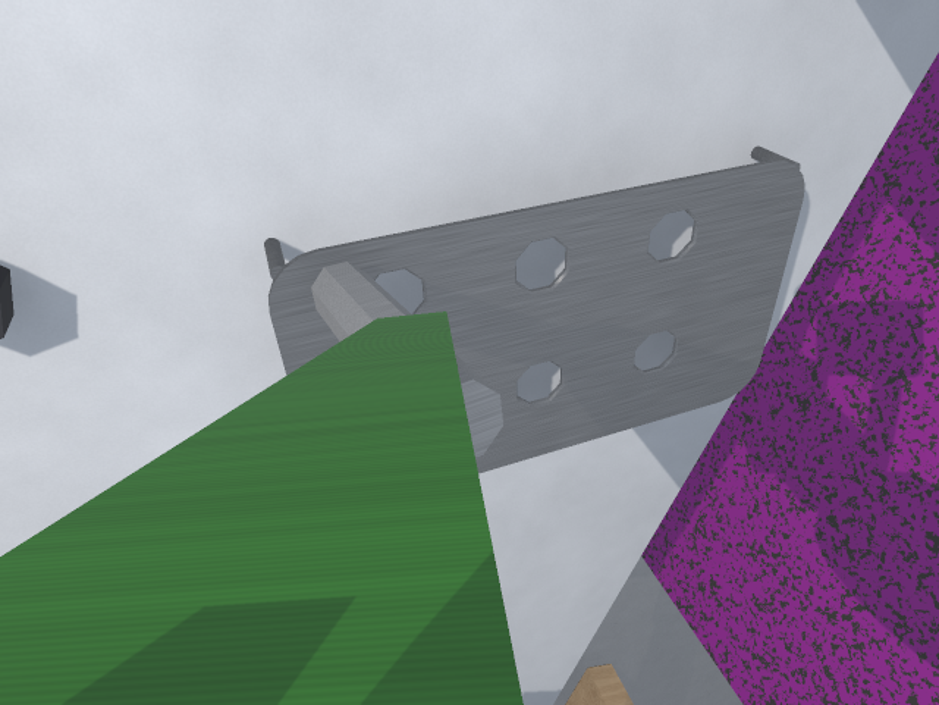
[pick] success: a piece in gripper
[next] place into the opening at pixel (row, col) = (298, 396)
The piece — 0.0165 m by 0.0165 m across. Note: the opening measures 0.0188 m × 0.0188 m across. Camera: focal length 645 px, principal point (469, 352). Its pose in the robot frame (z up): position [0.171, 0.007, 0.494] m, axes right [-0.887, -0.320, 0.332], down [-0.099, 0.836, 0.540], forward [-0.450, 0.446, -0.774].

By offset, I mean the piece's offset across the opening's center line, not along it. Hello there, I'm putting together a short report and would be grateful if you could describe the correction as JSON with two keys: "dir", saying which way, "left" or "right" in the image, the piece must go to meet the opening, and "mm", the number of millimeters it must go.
{"dir": "right", "mm": 14.2}

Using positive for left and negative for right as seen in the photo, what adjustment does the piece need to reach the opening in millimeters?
-14.2 mm

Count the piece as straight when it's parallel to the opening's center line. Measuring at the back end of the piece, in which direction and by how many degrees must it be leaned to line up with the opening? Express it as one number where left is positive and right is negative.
+9°

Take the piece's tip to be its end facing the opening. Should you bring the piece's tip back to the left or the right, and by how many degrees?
The right, 9°

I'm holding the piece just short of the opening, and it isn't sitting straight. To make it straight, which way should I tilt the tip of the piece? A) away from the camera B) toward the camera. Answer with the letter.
B

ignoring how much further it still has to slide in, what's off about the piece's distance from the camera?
it's too close

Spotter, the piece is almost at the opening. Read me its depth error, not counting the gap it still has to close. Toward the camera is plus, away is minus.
+15.5 mm

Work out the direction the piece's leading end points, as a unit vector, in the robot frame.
[0.04, 0.20, -0.98]

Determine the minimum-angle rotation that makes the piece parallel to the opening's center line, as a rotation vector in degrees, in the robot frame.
[-11, 2, 0]

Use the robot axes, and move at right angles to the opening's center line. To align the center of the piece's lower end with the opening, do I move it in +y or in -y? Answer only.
+y

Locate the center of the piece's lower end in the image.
(341, 291)

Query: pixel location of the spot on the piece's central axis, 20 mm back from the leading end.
(361, 313)

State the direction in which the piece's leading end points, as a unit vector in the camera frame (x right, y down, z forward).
[-0.43, -0.37, 0.83]

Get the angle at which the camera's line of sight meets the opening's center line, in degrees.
32°

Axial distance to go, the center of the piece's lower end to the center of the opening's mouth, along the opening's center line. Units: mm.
9.2 mm

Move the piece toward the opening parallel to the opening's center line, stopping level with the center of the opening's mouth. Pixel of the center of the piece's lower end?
(336, 277)
